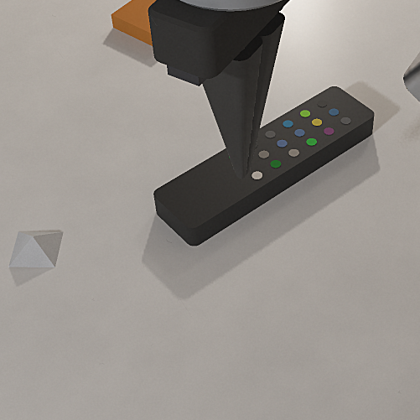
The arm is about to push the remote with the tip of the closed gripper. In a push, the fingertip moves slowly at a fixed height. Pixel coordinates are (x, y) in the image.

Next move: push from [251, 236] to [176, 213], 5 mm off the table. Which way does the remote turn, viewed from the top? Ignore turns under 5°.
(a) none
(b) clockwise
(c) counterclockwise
b
